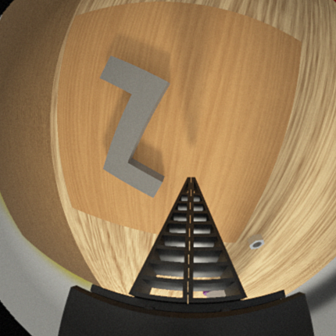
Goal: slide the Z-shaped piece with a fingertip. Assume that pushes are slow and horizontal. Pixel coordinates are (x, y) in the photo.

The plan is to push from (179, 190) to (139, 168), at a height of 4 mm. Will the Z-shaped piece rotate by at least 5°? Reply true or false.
true

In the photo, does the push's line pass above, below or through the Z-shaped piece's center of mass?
Below it

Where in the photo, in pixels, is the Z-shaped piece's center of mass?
(131, 128)

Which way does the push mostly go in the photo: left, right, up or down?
left
